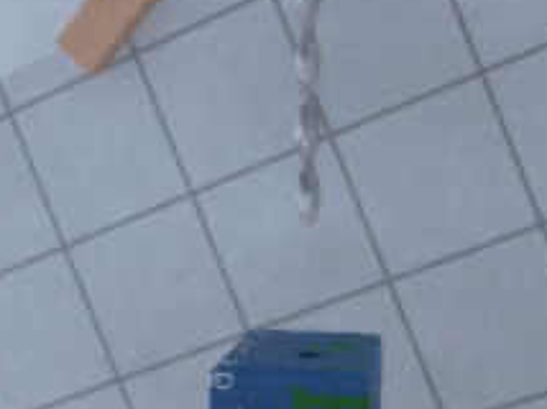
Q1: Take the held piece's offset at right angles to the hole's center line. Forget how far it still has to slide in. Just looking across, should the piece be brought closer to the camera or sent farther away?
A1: farther away

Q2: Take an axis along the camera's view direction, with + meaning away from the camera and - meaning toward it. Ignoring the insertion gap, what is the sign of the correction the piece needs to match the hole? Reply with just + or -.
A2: +

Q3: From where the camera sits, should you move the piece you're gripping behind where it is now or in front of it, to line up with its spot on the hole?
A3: Behind
